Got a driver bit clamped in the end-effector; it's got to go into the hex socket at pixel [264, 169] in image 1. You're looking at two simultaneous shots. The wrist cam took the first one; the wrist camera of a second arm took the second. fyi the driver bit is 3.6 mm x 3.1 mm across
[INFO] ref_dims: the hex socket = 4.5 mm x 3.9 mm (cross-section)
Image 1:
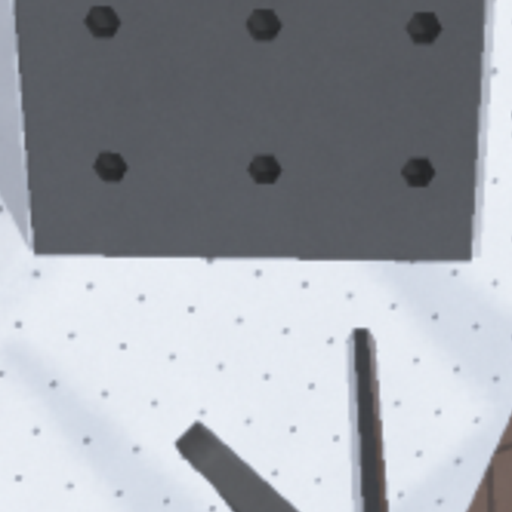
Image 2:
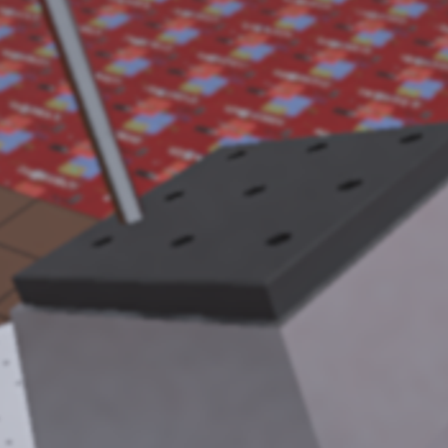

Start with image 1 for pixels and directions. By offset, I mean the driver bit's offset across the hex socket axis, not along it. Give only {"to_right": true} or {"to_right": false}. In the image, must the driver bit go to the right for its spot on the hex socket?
{"to_right": false}

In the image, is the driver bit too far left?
No

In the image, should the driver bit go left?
Yes

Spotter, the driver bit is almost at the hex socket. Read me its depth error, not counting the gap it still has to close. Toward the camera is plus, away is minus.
-17 mm
